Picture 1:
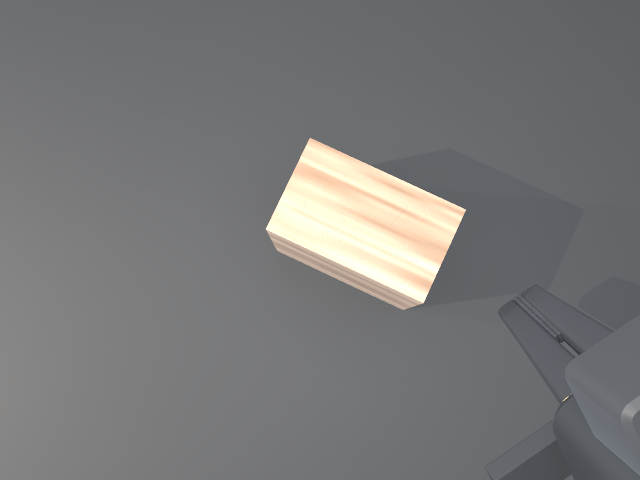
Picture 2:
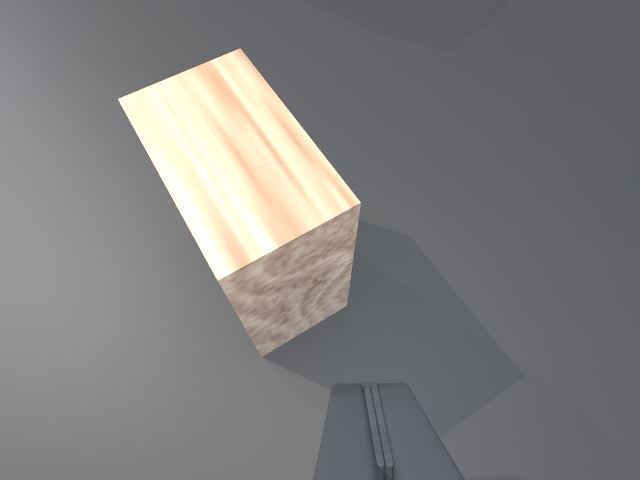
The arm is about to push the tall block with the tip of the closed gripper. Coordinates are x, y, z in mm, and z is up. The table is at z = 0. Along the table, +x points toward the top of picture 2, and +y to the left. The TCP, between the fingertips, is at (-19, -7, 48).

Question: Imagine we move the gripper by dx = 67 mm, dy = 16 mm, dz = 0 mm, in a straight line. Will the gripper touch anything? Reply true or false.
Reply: true

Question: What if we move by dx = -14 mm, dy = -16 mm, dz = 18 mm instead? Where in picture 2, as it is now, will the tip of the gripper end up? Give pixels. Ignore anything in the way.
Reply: (477, 459)

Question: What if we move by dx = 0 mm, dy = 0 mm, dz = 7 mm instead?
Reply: (372, 386)

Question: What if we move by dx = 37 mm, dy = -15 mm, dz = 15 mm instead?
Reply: (433, 208)
